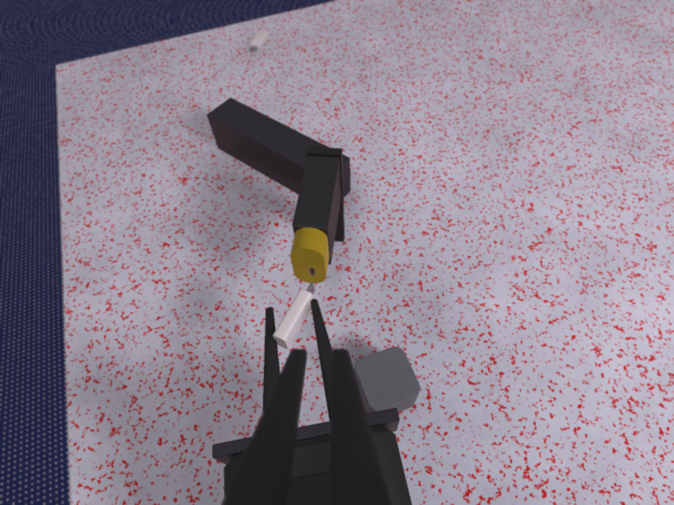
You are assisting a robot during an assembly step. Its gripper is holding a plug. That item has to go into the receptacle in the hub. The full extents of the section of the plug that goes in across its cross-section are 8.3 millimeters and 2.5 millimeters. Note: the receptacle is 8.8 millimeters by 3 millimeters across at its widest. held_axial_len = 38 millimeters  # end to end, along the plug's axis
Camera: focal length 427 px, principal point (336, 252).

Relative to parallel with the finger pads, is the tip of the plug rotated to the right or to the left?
Right

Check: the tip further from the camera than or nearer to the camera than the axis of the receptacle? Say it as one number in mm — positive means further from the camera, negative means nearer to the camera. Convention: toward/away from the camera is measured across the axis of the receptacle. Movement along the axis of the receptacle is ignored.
-2.0

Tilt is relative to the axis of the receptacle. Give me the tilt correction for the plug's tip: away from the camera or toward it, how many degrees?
Away from the camera, 3°

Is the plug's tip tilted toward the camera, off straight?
Yes.

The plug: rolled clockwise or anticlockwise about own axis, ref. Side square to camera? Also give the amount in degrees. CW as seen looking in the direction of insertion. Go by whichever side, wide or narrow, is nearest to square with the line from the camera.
Hard to tell from this view: probably between 14° anticlockwise and 47° anticlockwise. I'd look again from closer, or from another side.

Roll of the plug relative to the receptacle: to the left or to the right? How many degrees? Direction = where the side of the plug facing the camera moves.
Unclear from this view: probably between 22° left and 12° right. I'd look again from closer, or from another side.

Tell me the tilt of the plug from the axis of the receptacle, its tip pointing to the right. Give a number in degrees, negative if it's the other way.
19

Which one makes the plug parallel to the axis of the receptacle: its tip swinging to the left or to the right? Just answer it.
Left

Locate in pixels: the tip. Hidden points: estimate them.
(313, 286)

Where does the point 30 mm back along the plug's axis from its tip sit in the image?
(287, 329)

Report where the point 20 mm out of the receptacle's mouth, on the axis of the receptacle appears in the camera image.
(306, 301)

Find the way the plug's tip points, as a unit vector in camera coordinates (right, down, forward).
[0.43, -0.76, 0.49]

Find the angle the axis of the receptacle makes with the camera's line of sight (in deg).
60°

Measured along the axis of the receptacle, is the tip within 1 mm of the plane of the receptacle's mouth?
No

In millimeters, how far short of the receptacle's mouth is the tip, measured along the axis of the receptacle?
10.8 mm

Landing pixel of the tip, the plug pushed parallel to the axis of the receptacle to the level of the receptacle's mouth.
(315, 270)
